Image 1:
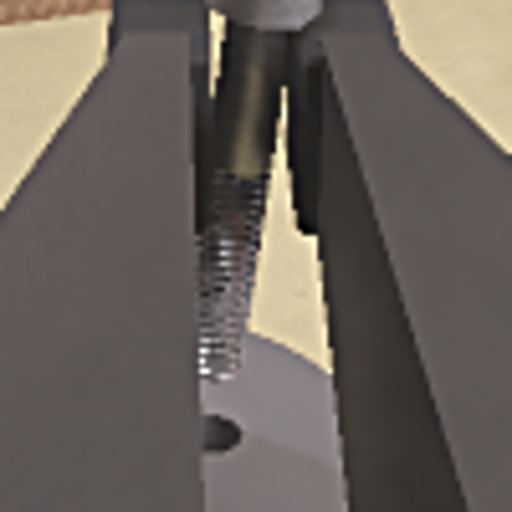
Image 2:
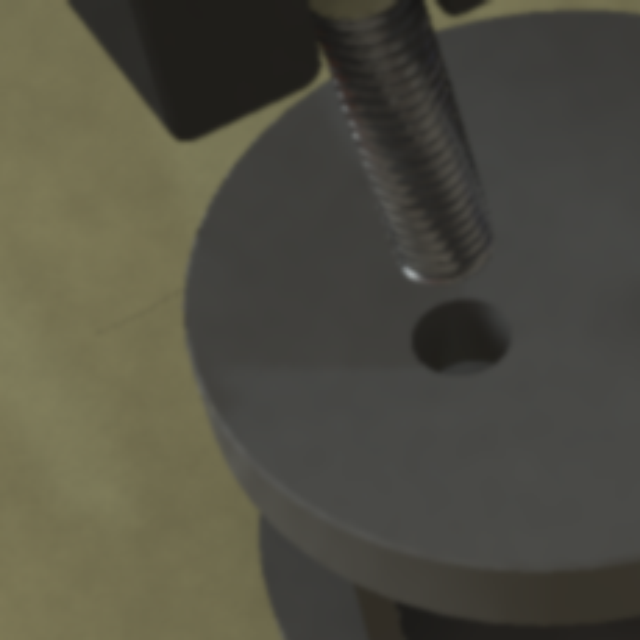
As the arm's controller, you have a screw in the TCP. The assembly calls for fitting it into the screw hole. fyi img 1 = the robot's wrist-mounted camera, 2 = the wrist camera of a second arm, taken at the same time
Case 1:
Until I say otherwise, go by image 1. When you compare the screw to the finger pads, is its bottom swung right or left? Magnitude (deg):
7 degrees left
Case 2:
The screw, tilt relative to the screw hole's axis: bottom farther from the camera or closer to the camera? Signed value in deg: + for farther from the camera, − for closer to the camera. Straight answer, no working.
-1
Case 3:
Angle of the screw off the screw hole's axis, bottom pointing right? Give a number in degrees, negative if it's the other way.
-7
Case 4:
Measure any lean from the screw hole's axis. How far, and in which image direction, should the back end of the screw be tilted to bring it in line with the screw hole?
7° to the left
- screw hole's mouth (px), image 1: [208, 434]
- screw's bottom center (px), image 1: [209, 363]
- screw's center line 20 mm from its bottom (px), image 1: [231, 215]
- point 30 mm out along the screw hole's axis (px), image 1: [210, 215]
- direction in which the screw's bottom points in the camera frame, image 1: [-0.12, 0.91, 0.40]
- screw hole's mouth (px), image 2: [461, 337]
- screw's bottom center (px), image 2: [446, 247]
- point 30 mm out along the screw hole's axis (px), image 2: [411, 39]
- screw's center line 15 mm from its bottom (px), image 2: [400, 107]
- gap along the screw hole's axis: 10.1 mm
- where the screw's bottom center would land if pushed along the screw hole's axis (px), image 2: [461, 337]
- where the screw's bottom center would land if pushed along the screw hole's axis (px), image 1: [208, 433]
